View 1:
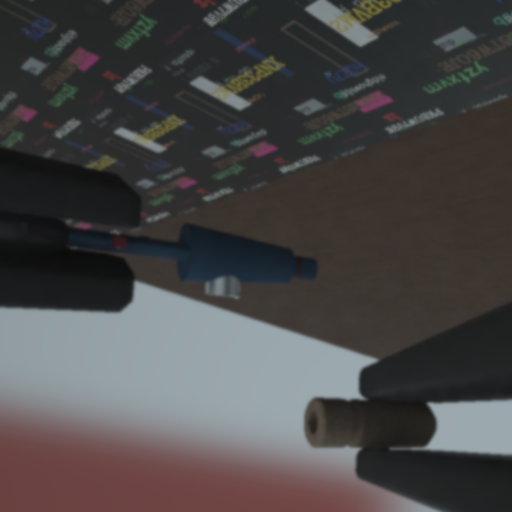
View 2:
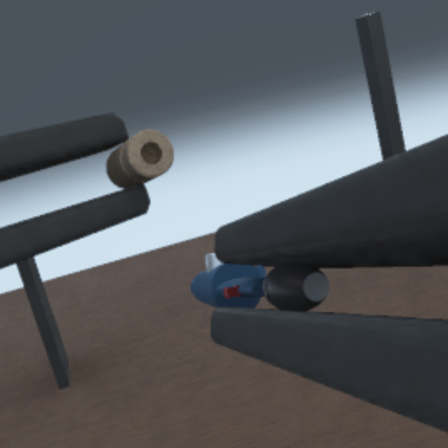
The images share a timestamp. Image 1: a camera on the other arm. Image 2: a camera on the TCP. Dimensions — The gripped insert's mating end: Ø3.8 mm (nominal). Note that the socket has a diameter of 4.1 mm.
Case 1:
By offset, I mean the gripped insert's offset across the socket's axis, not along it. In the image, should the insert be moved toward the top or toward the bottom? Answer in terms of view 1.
Bottom
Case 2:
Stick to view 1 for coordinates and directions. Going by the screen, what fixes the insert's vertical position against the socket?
Bring it lower
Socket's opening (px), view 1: x=312, y=422
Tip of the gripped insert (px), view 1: x=313, y=269
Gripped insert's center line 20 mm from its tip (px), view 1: x=197, y=254
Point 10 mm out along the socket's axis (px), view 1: x=257, y=421
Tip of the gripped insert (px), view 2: x=199, y=287
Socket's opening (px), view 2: x=151, y=153
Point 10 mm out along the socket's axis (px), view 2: x=165, y=144
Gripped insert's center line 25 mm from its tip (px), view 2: x=243, y=287
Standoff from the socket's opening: 0.2 mm
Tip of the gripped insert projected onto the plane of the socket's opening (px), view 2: x=199, y=287
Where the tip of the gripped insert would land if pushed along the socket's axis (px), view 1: x=314, y=269
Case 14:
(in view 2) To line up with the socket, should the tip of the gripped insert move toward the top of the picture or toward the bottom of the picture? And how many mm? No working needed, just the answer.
26.2 mm up
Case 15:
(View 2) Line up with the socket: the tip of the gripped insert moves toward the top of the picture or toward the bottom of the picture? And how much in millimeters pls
26.2 mm up
